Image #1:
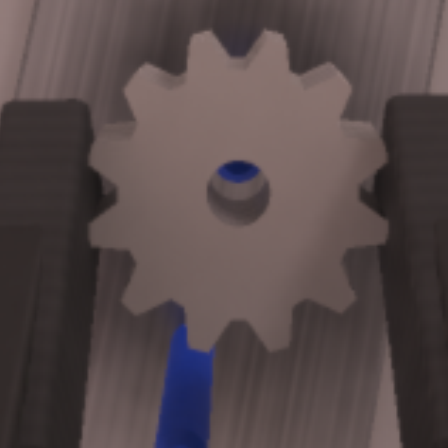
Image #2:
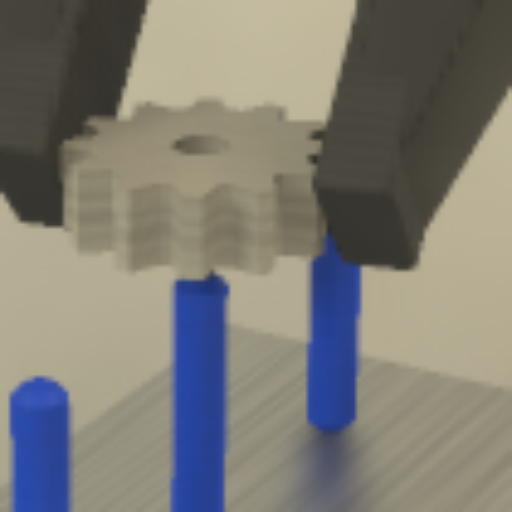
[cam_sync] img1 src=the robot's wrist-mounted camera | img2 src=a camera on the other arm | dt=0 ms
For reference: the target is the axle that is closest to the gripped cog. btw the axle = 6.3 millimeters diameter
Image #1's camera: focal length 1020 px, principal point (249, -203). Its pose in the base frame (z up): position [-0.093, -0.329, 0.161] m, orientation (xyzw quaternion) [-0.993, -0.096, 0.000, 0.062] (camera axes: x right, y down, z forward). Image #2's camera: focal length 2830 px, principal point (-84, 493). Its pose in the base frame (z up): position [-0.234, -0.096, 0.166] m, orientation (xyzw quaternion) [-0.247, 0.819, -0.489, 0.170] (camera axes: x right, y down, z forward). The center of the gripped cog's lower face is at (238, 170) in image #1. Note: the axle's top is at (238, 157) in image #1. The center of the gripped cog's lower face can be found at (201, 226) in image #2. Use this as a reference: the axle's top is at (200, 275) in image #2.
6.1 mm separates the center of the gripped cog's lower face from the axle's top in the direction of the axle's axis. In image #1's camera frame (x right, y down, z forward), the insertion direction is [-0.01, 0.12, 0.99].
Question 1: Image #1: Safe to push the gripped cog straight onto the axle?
Yes. It's lined up and straight, so guide it straight on.
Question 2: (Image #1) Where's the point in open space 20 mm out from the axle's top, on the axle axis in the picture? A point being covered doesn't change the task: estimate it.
(238, 204)
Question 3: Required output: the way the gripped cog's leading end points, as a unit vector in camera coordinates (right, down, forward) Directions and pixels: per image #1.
[-0.01, 0.12, 0.99]
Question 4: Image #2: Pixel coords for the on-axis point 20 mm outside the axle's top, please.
(202, 110)
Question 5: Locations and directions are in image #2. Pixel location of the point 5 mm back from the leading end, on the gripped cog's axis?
(201, 185)
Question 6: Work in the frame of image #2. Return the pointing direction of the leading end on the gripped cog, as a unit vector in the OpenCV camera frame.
[0.04, 0.89, 0.46]
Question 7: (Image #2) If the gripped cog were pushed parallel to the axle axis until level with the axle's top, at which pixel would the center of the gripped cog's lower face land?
(200, 275)
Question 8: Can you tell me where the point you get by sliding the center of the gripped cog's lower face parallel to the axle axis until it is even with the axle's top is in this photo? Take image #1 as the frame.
(237, 157)
